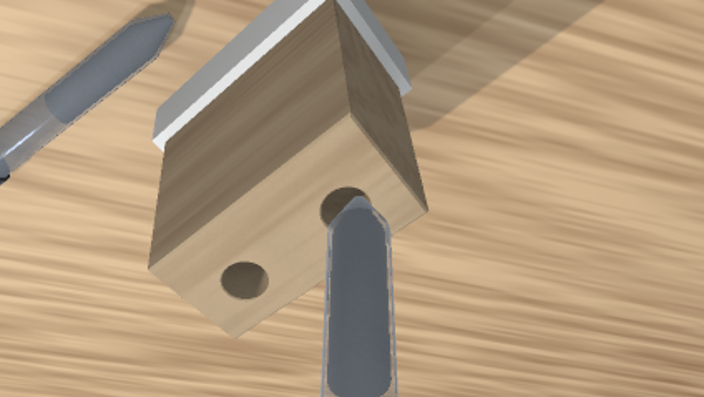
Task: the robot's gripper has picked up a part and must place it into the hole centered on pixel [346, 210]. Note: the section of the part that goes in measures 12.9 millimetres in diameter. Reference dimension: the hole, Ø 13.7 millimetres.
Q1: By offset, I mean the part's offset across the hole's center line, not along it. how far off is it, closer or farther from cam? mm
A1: closer, 24 mm

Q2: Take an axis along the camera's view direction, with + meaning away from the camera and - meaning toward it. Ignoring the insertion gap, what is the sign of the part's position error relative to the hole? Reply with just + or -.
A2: -

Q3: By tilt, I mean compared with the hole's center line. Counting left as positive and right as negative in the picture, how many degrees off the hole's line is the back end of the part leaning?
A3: 5°

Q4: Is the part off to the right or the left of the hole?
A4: It's off to the right.
